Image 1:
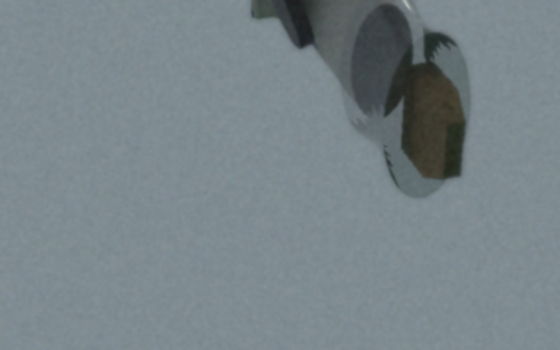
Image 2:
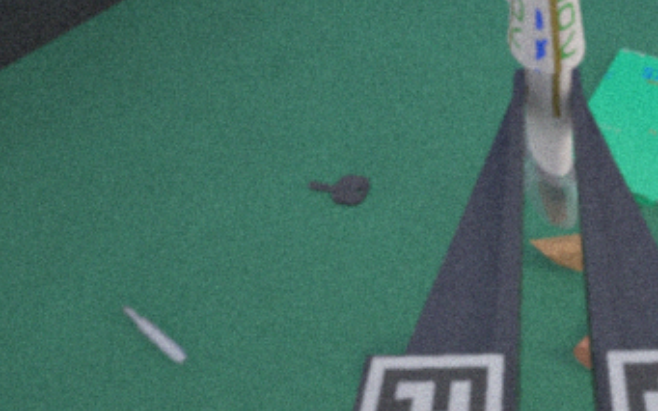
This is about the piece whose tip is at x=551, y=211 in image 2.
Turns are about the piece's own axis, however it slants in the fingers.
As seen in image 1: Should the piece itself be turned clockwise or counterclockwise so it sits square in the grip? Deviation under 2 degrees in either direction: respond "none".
counterclockwise
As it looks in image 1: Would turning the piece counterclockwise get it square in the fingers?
yes
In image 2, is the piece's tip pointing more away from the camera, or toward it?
away
